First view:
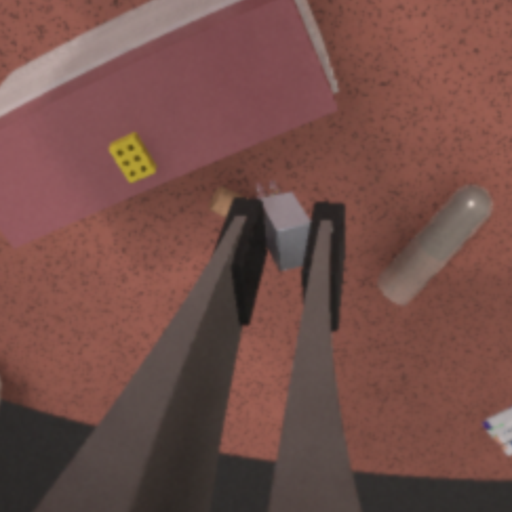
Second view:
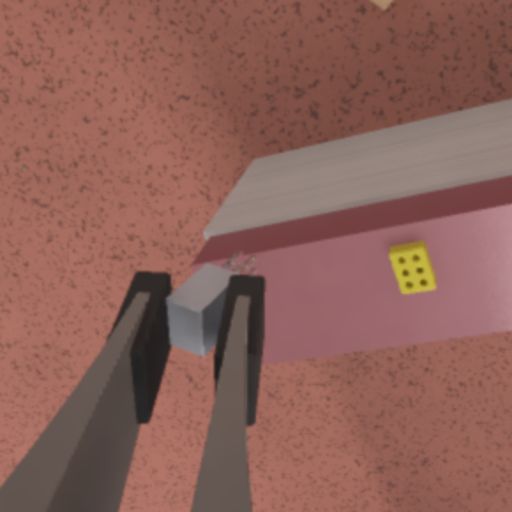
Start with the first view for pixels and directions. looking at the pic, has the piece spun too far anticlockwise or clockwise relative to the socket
clockwise
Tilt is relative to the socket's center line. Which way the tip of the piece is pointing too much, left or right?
It points too much to the left.
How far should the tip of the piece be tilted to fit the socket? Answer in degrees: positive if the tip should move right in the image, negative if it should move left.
+14°
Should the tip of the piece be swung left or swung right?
It should be swung right.
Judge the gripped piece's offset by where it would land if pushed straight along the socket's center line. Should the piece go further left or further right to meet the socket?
left
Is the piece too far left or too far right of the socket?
right
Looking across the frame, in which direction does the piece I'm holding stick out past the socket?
To the right.
